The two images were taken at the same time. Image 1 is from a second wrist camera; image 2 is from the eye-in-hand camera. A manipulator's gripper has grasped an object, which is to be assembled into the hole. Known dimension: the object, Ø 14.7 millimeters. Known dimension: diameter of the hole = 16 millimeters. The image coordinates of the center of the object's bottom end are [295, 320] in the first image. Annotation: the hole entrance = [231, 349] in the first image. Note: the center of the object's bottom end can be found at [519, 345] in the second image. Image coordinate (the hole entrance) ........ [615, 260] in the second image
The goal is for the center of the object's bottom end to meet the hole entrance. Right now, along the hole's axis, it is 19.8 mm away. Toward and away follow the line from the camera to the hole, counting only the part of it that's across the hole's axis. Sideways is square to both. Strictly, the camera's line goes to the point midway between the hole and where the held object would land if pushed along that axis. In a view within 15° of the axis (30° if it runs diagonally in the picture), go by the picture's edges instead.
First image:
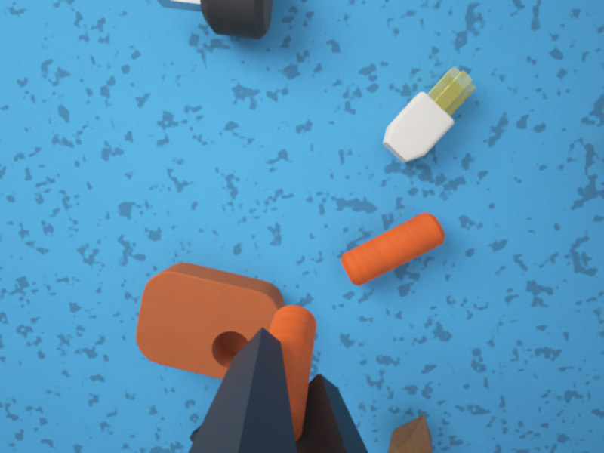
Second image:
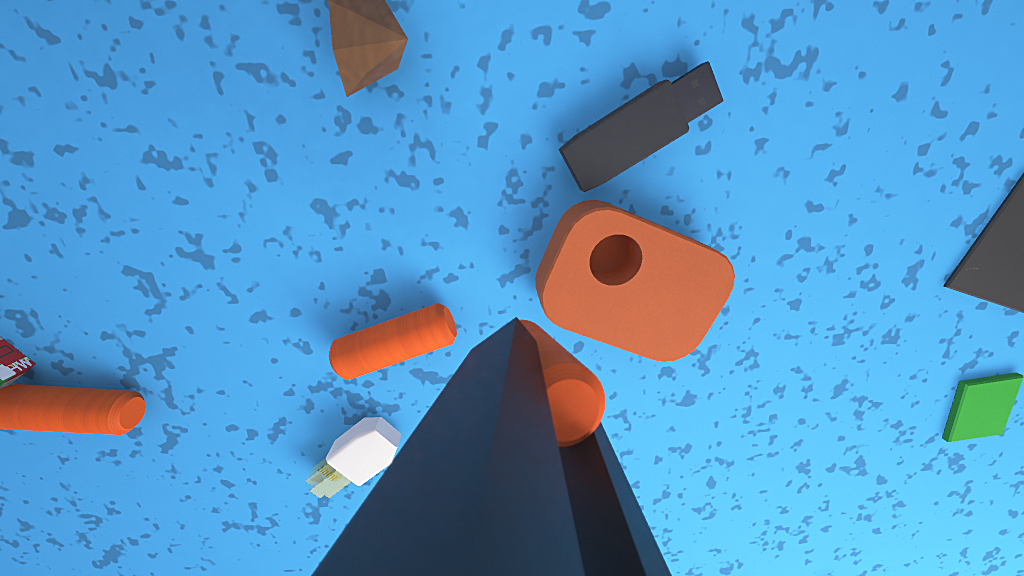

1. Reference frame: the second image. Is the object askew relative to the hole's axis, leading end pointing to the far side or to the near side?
far side
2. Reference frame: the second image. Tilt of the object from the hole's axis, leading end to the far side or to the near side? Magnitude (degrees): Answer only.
8° to the far side
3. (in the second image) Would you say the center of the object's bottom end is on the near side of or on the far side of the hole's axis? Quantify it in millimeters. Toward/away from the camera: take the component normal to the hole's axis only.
1.4 mm to the far side
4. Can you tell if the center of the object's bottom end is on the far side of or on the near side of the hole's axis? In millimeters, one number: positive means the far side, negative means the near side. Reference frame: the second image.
1.4
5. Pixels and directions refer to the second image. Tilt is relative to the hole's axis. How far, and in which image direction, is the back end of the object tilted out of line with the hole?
13° to the right
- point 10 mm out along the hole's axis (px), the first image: [224, 362]
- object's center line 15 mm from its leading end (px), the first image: [288, 351]
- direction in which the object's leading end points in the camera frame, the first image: [0.13, -0.37, 0.92]
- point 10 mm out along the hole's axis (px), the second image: [626, 270]
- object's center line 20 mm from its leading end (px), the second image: [537, 369]
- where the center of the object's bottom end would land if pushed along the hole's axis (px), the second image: [514, 314]
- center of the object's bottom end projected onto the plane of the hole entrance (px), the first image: [298, 299]
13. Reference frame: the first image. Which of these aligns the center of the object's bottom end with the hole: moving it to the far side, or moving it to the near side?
far side
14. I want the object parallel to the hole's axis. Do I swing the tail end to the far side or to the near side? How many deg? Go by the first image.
15° to the near side
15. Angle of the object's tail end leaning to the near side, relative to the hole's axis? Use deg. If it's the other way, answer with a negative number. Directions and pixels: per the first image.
-15
